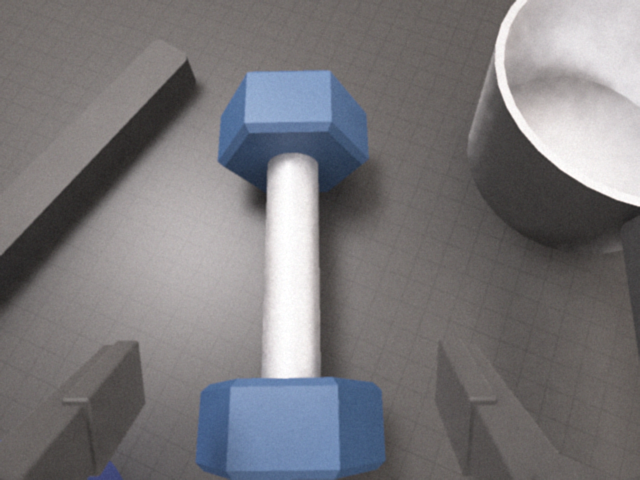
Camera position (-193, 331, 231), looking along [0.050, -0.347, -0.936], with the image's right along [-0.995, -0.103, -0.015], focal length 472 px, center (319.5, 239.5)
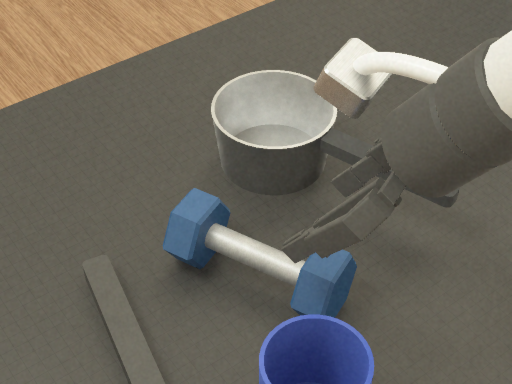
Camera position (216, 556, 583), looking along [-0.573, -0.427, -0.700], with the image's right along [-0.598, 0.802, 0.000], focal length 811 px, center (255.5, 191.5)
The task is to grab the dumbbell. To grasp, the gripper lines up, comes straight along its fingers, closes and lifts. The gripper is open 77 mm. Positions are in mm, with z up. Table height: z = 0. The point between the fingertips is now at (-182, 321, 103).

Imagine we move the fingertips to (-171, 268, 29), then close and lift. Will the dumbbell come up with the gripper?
Yes

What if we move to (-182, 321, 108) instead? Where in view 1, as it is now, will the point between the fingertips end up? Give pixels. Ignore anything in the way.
(287, 370)

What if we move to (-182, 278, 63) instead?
(311, 261)

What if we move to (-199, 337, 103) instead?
(349, 443)

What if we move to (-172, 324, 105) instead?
(249, 379)
